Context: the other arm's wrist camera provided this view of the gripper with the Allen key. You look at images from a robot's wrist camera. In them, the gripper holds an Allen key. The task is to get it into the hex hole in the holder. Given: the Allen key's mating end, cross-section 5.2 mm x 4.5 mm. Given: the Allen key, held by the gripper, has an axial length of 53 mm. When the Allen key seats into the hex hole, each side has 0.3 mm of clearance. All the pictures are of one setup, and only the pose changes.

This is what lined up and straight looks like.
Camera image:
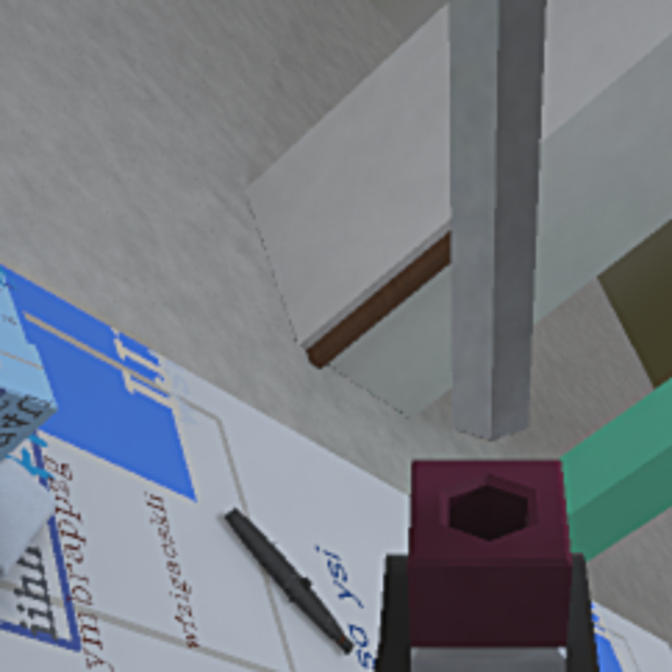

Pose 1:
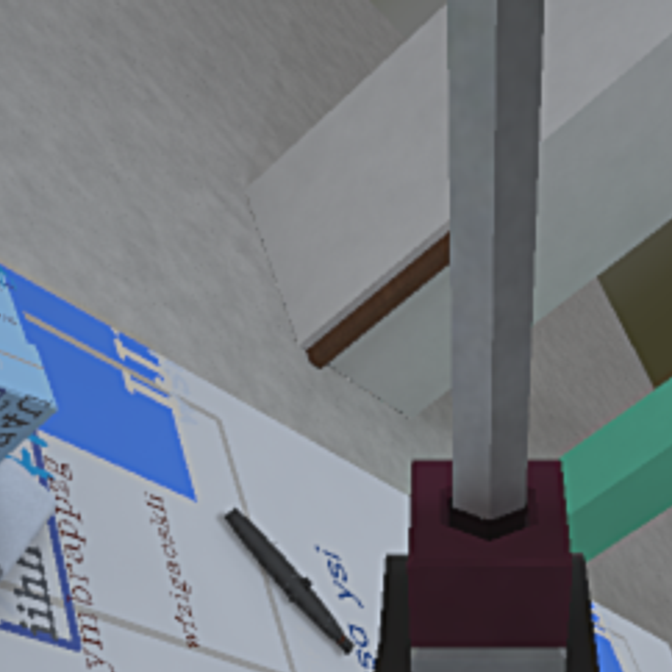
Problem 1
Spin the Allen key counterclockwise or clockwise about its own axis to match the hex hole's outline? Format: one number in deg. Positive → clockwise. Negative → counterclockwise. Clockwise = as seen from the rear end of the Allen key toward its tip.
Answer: 0

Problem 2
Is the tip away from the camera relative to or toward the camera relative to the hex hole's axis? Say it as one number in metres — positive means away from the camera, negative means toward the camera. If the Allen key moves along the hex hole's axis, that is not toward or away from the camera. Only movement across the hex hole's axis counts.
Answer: 0.0000

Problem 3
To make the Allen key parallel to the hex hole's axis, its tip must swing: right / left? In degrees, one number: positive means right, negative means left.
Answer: 0

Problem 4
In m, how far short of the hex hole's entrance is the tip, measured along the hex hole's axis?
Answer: 0.0006 m

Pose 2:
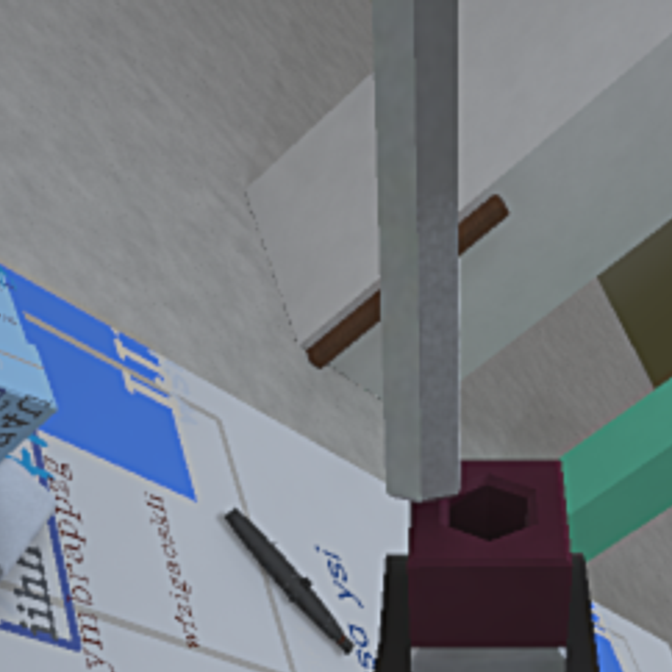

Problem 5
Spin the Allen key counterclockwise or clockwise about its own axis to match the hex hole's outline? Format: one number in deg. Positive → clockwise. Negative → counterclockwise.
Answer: -1

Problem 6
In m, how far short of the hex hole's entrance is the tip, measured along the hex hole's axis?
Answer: 0.0011 m

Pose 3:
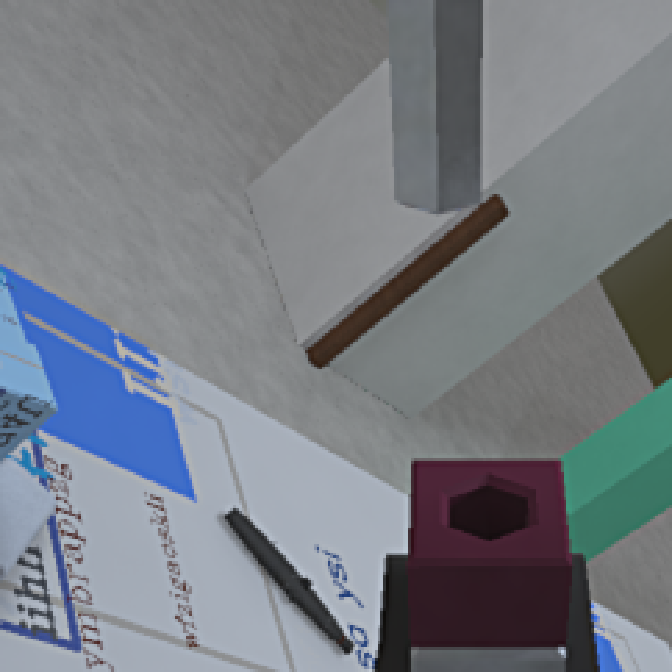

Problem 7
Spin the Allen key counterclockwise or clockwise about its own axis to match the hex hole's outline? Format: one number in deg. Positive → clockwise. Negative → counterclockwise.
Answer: 0

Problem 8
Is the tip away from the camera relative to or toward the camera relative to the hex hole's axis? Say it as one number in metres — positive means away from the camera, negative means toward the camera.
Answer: 0.0012

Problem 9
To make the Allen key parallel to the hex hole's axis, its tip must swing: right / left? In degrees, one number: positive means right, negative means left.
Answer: 0

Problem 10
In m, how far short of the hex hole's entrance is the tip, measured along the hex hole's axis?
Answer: 0.0198 m
